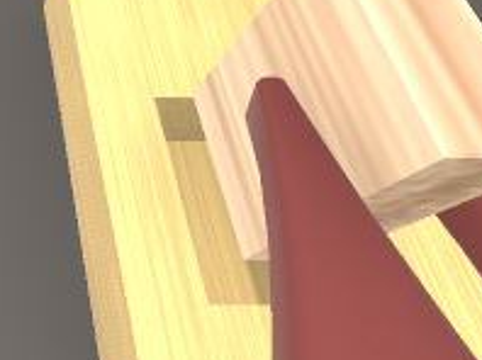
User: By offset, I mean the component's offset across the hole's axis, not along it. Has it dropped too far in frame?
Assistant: No

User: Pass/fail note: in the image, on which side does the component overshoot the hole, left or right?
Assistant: Right
